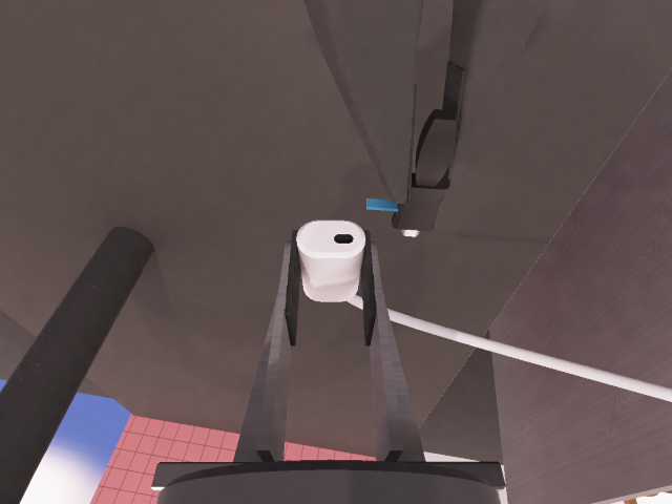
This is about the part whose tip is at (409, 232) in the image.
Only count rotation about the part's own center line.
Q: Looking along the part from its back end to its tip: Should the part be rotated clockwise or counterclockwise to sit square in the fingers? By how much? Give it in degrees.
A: Counterclockwise, 30 deg
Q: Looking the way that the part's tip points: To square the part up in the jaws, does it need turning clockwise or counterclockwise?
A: Counterclockwise
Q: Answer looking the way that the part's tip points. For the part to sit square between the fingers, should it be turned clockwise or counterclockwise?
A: Counterclockwise
